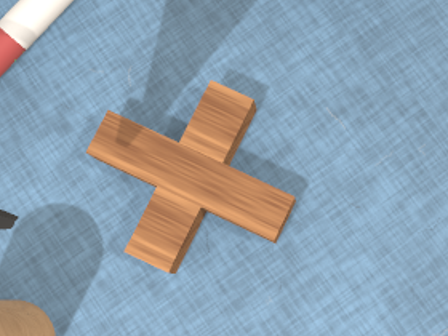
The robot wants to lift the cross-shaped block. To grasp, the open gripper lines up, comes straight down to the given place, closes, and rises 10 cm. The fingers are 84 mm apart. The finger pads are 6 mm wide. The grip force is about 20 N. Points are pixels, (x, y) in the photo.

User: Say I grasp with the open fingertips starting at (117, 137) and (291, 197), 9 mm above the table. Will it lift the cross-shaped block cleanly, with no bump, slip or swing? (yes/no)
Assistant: no
